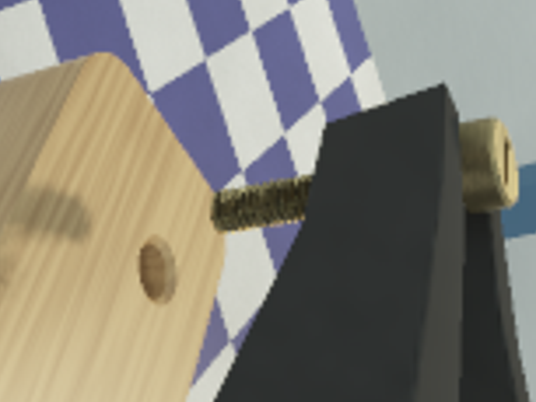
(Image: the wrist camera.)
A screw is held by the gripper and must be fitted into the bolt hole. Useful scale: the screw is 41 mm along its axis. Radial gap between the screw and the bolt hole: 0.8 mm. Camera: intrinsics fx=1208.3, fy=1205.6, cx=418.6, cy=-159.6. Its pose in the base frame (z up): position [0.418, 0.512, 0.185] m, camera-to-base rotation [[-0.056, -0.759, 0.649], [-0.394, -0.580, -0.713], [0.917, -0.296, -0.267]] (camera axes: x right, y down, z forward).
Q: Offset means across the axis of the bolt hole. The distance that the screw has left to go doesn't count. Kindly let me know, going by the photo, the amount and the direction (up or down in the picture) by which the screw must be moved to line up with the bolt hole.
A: Down, 5 mm
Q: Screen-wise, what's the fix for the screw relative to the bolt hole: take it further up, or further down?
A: Take it further down on the screen.
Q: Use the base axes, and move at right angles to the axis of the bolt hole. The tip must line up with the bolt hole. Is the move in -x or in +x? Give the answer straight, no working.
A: -x
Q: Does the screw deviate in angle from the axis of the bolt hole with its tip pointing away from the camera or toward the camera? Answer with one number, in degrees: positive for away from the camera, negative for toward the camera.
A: -2
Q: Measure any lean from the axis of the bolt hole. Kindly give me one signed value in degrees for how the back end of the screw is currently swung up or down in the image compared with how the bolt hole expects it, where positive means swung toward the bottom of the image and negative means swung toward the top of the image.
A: +3°
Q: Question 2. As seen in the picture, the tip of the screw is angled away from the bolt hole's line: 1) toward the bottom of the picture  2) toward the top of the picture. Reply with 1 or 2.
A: 2
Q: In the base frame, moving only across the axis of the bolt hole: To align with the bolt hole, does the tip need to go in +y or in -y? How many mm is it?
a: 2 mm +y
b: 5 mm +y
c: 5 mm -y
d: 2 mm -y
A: c
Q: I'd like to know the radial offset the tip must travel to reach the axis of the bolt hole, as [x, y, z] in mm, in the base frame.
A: [-3.6, -5.2, 0.0]
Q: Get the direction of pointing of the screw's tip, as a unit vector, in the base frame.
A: [0.03, 0.06, -1.00]
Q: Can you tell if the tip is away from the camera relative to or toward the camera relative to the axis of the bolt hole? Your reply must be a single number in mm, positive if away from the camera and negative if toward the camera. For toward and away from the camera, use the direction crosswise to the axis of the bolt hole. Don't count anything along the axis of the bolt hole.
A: -3
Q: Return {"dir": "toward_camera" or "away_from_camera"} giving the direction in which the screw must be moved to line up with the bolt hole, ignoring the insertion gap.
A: {"dir": "away_from_camera"}
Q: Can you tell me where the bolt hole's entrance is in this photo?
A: [158, 270]
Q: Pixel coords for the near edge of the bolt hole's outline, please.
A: [143, 274]
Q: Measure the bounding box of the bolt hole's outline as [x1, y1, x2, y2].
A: [142, 242, 172, 298]
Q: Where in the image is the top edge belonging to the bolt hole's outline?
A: [153, 242]
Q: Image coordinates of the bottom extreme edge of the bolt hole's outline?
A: [162, 298]
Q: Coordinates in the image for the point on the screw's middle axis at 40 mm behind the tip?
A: [501, 161]
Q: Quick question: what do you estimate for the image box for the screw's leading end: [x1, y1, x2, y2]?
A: [208, 191, 228, 235]
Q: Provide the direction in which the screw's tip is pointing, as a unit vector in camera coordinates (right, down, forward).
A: [-0.94, 0.24, 0.25]
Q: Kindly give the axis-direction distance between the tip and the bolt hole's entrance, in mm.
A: 13 mm
